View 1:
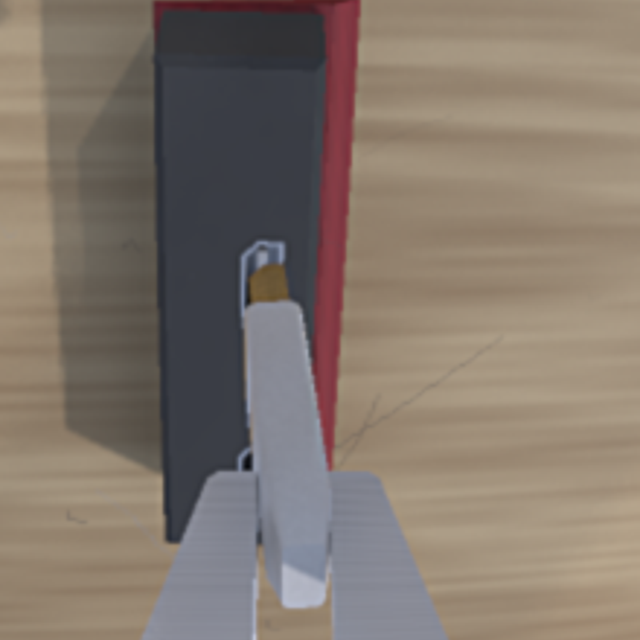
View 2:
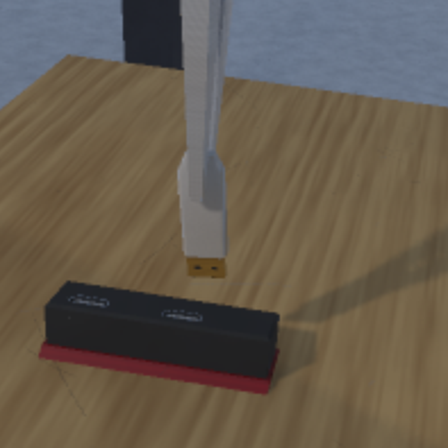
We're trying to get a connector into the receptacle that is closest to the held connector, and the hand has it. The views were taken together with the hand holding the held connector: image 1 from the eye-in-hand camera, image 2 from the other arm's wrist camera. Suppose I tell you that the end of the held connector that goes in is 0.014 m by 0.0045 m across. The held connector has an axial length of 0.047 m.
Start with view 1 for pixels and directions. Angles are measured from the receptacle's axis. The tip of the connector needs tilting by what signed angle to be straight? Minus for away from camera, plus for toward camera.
-5°

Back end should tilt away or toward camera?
toward

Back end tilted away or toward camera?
away

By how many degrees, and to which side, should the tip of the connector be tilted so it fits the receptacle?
6° to the right

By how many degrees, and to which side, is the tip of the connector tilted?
6° to the left

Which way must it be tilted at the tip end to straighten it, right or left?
right

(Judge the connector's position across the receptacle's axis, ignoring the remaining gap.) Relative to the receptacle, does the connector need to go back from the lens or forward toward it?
Back from the lens, 9 mm.

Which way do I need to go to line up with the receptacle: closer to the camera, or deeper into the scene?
Deeper into the scene.

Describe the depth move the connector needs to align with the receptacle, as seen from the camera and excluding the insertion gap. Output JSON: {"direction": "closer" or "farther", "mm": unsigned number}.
{"direction": "farther", "mm": 9}

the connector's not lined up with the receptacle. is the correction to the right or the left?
to the left
